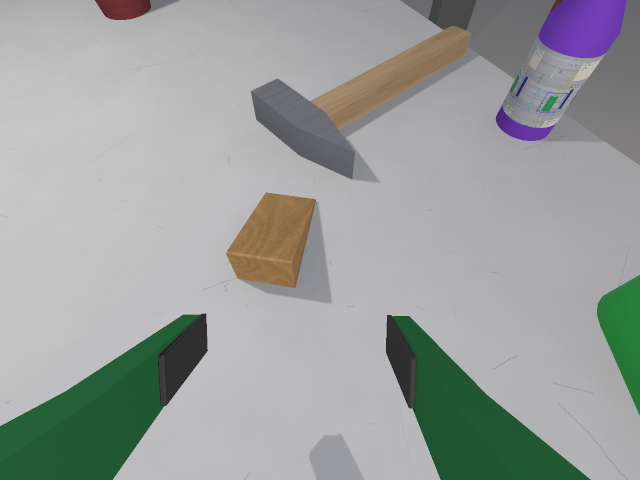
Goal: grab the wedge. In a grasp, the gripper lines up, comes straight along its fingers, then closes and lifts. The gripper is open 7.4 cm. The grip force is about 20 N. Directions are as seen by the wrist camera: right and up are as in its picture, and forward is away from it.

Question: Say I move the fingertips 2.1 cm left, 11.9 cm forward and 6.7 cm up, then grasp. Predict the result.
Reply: It's held firmly, and lifts cleanly.

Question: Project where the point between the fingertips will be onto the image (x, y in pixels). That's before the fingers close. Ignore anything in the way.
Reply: (279, 203)

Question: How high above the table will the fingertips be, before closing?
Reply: 1.3 cm
